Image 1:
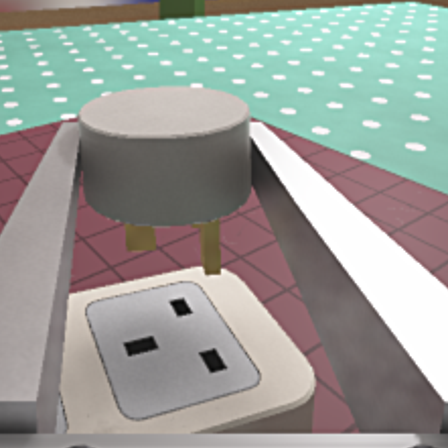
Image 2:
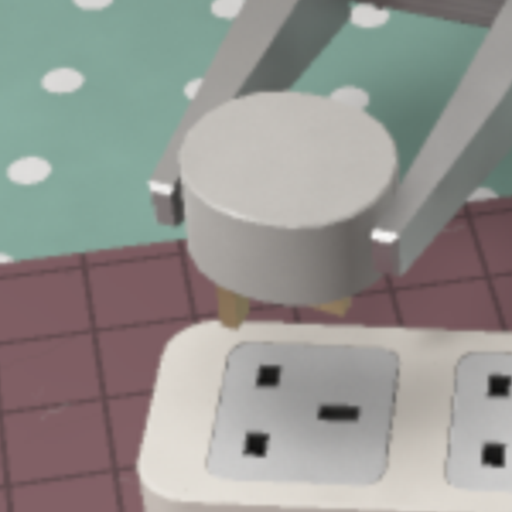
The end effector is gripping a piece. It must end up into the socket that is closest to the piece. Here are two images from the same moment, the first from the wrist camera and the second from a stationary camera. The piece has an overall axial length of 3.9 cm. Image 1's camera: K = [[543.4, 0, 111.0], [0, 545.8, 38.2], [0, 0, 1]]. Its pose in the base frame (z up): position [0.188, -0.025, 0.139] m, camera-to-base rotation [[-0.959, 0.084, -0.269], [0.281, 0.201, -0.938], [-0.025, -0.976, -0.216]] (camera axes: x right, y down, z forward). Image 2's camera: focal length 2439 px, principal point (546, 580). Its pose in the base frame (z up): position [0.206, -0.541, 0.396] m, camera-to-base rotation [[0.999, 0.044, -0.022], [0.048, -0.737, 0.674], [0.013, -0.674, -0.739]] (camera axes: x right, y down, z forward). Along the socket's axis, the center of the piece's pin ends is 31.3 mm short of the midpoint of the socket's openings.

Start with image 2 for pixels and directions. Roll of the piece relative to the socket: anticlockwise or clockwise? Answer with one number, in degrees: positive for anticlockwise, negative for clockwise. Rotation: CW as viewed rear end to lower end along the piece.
-16.4
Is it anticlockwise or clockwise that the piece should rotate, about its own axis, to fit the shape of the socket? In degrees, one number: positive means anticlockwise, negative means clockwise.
16.4
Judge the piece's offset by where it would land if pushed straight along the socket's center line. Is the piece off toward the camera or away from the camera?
away from the camera
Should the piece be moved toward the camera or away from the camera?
toward the camera
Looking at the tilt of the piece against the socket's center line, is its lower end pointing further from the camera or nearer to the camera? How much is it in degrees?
2.6 deg further
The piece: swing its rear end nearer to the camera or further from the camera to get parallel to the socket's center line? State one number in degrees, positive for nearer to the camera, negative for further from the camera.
-2.6
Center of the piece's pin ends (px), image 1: (168, 246)
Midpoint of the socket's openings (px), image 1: (165, 339)
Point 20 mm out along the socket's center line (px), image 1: (165, 278)
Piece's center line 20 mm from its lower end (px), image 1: (165, 177)
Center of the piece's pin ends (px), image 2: (297, 298)
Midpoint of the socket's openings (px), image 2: (305, 411)
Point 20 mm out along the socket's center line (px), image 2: (299, 344)
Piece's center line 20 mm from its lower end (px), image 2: (292, 227)
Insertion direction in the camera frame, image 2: [-0.01, 0.67, 0.74]
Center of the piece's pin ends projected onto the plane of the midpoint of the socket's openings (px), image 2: (305, 404)
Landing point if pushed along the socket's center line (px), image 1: (168, 345)
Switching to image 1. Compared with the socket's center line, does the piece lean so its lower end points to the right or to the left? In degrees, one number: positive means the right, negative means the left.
2.2
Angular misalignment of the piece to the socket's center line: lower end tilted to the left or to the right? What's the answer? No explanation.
Right
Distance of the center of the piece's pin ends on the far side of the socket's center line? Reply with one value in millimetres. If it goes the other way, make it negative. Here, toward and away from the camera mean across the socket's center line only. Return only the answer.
-2.0
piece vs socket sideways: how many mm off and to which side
0.9 mm, right
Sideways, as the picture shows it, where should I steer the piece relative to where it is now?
Further left
